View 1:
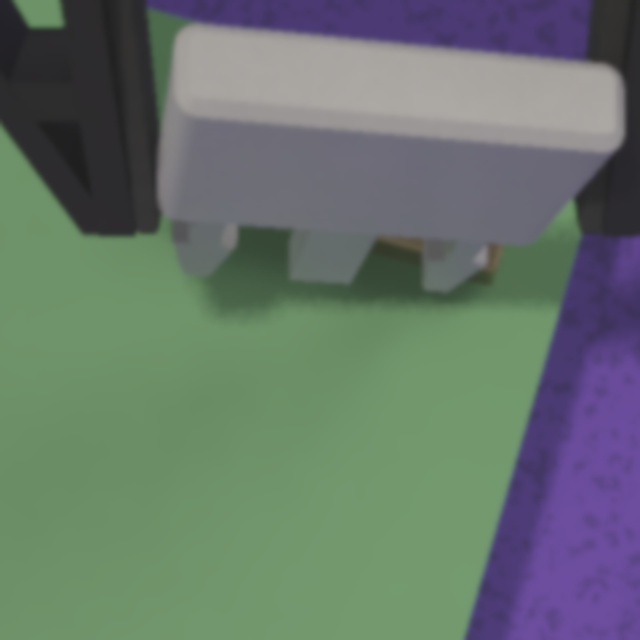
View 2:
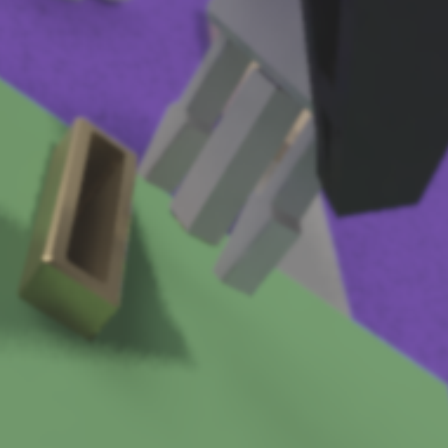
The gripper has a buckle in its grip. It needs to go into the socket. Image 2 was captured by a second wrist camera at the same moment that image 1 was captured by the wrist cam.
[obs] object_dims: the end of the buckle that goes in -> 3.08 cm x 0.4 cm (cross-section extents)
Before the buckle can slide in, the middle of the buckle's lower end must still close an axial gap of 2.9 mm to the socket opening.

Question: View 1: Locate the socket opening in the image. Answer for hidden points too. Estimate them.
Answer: (344, 187)

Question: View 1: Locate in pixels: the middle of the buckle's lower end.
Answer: (318, 263)

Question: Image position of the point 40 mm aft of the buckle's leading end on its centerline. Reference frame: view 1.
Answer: (407, 86)

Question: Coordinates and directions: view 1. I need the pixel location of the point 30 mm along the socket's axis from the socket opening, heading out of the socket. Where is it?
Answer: (338, 50)

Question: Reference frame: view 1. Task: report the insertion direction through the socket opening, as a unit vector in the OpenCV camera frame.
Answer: [0.00, 0.05, 1.00]

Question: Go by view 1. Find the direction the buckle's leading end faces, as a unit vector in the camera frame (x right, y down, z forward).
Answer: [-0.20, 0.06, 0.98]

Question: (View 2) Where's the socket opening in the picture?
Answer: (98, 200)

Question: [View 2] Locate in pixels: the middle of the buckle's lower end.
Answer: (190, 229)

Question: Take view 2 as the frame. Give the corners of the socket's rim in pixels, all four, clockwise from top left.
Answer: (91, 128), (126, 152), (106, 286), (64, 259)

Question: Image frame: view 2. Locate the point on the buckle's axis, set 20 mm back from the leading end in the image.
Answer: (296, 59)

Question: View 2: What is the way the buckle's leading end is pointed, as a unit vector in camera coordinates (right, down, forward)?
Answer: [-0.55, 0.78, 0.31]

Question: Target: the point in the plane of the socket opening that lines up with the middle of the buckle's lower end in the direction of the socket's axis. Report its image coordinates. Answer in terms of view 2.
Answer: (174, 250)

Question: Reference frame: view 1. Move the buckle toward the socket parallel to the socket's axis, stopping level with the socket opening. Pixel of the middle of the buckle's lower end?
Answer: (319, 273)

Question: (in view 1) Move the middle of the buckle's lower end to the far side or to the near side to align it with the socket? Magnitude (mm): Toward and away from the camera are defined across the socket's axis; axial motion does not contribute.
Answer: Far side, 8.8 mm

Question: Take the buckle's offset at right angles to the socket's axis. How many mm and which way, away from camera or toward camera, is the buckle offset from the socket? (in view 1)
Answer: 8.8 mm toward the camera.

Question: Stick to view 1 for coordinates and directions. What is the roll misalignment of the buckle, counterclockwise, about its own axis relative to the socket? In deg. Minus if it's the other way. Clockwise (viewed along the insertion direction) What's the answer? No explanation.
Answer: 16

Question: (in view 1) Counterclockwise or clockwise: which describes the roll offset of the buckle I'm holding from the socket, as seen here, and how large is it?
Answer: Counterclockwise, 16°.

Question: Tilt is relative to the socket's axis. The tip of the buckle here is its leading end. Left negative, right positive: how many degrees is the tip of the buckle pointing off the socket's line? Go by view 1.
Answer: -12°

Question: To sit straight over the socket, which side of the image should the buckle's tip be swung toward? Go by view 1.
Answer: Right

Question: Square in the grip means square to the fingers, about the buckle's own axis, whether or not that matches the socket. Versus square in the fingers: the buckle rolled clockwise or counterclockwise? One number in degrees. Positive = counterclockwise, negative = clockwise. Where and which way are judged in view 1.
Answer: 0

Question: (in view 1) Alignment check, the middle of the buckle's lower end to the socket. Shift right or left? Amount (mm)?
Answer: Right, 3.1 mm
